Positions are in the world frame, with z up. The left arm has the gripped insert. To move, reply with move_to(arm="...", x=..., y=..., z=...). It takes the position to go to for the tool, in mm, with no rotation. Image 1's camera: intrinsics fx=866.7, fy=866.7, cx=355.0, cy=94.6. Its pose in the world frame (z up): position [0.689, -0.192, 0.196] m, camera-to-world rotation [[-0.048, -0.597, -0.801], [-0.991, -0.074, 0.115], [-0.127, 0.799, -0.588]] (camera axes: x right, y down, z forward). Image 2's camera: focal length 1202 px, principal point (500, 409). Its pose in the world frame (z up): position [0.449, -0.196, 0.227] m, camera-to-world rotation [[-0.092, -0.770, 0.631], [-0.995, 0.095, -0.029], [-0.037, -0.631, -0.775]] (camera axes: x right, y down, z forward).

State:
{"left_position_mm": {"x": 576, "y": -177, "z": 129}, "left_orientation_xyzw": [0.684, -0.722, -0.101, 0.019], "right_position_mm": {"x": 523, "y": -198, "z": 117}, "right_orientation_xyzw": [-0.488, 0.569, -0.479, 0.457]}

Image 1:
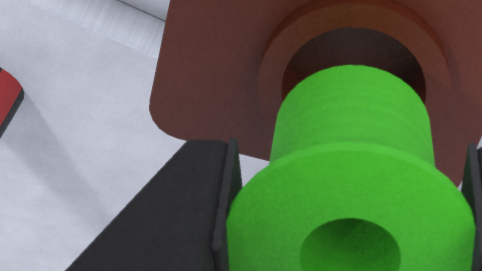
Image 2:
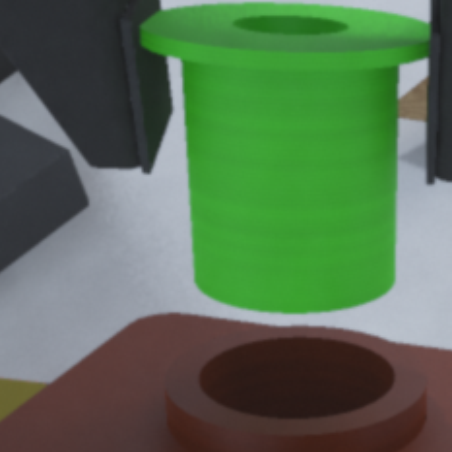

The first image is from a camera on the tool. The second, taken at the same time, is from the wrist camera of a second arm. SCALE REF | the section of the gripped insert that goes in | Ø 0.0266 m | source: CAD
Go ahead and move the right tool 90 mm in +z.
move_to(arm="right", x=523, y=-198, z=207)
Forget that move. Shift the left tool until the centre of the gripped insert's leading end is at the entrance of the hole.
move_to(arm="left", x=570, y=-175, z=116)
